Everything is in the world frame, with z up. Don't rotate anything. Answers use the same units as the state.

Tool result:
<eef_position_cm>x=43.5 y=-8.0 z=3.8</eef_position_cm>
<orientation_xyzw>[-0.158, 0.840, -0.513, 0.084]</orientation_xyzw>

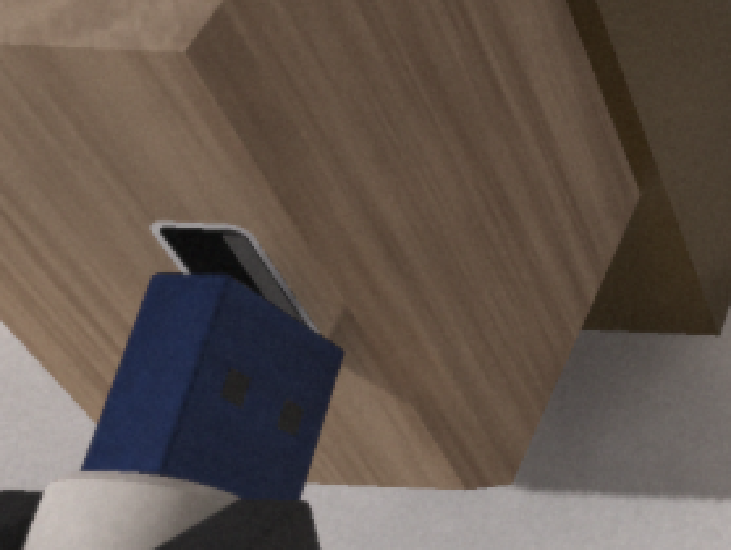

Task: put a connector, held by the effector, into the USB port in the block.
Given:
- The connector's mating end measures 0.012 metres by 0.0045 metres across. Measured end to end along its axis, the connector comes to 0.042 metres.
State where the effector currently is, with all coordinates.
x=43.5 y=-8.0 z=3.8
